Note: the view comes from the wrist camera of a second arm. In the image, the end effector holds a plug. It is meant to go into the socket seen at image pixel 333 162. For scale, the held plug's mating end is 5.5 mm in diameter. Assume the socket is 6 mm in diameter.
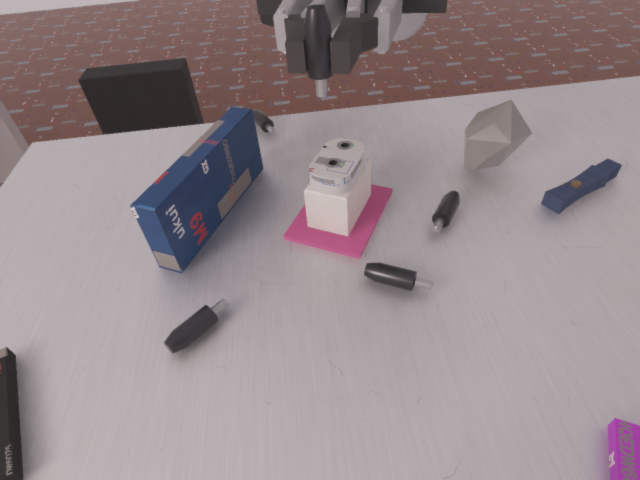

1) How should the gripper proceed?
Move the plug 3.8 mm right and 27.6 mm farther from the camera. Then push it straight in.
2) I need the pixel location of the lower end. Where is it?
[322, 96]
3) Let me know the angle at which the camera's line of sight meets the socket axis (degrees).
56
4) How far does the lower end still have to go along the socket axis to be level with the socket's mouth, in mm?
58.8 mm
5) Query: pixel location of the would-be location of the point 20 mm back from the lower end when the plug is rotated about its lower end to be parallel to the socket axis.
[319, 56]
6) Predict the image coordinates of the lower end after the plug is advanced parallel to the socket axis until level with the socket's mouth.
[328, 189]
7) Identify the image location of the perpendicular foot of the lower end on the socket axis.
[327, 72]
